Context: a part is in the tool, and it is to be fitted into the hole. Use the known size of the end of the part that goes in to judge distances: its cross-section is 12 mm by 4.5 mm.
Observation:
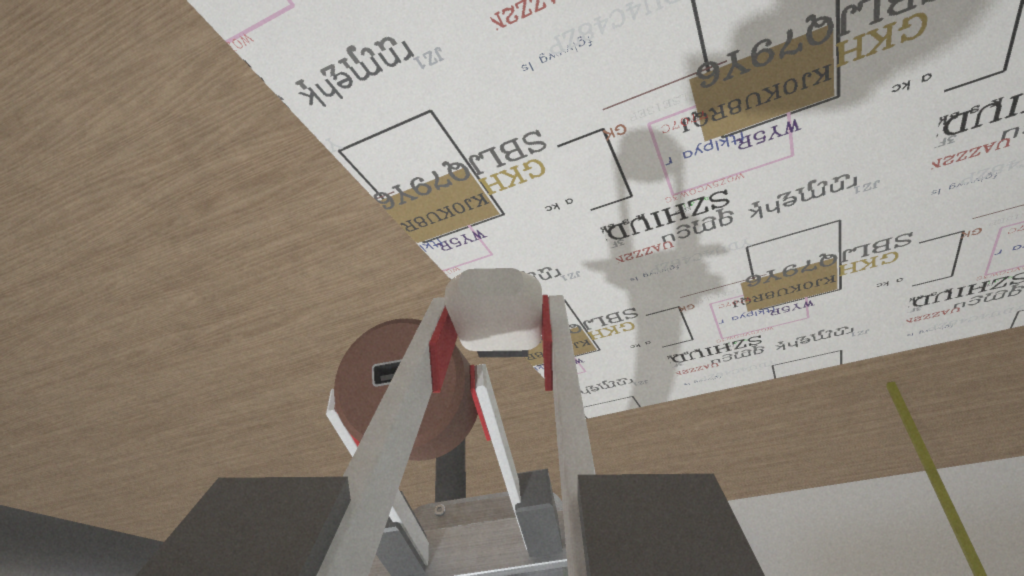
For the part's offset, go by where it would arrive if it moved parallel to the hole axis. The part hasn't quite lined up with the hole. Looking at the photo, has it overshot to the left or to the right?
It has overshot to the right.
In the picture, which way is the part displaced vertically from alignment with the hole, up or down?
Up
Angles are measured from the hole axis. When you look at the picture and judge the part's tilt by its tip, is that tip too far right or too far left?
The tip is too far left.
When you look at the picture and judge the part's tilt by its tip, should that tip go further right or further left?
The tip should go further right.
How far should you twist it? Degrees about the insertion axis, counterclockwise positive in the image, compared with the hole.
+8
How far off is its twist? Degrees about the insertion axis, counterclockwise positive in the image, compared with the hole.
-8
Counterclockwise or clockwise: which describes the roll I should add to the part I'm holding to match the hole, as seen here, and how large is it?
Counterclockwise, 8°.
